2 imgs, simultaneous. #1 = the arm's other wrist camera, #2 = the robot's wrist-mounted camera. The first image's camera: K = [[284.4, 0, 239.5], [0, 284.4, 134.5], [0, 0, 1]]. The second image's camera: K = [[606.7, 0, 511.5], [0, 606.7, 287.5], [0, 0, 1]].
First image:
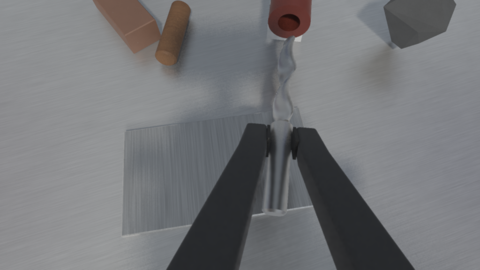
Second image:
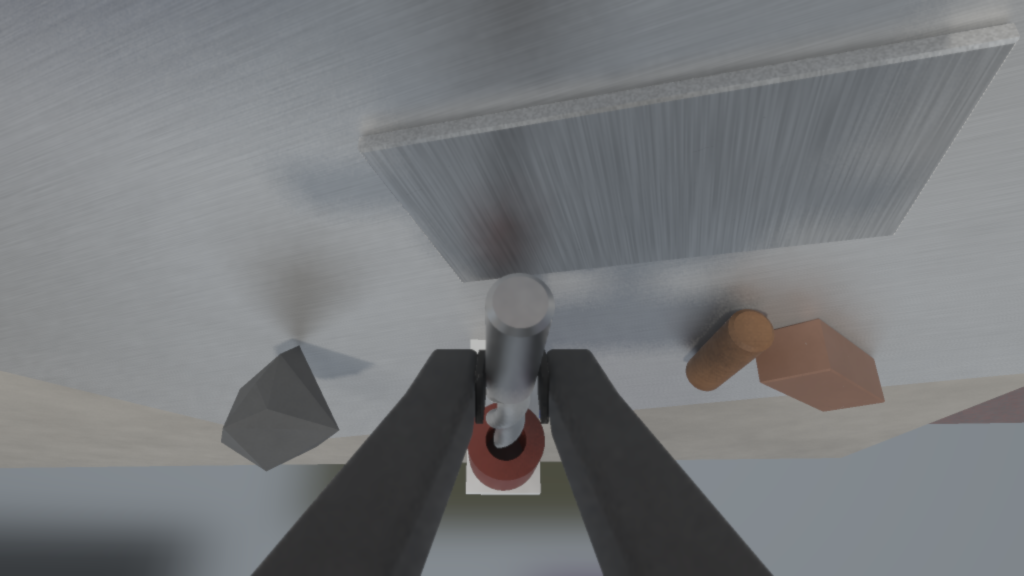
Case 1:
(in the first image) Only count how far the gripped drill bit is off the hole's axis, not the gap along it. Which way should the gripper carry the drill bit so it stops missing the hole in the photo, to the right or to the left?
It should carry it to the left.
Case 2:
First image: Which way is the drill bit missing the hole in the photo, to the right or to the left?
It's missing it to the right.
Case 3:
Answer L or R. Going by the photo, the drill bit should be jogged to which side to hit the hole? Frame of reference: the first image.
L
